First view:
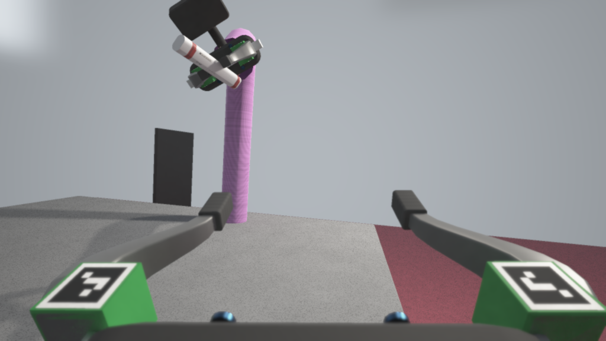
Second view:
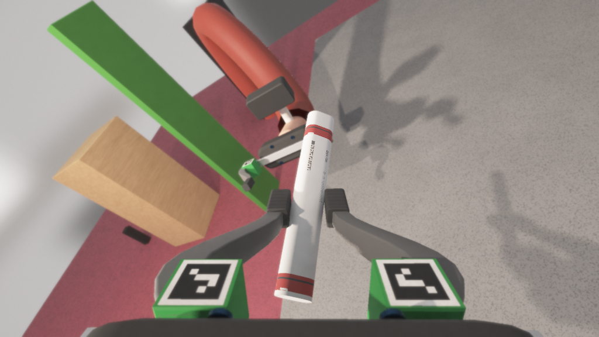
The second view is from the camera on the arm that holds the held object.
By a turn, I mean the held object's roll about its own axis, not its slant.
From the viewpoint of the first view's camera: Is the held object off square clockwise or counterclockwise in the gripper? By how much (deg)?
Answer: 23 degrees counterclockwise
